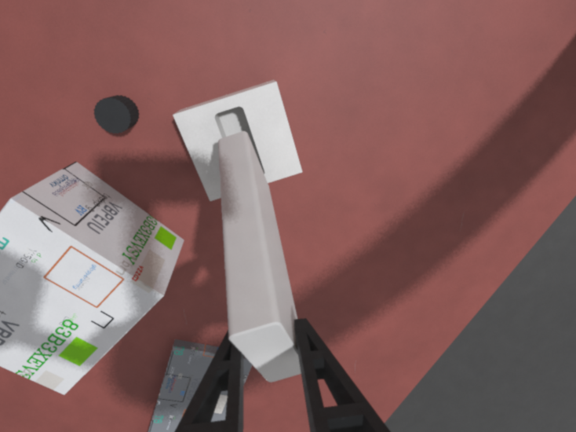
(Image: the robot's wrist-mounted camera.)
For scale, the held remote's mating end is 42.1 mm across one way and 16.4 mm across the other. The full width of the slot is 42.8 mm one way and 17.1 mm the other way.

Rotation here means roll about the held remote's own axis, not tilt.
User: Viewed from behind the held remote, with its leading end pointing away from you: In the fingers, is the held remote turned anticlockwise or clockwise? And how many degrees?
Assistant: 15.0 degrees anticlockwise

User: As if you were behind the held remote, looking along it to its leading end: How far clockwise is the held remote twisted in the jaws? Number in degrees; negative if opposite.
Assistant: -15.0

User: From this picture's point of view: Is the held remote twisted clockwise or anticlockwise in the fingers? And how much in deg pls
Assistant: 15.0 degrees anticlockwise

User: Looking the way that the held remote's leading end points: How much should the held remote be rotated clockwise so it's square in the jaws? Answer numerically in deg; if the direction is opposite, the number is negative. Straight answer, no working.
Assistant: 15.0
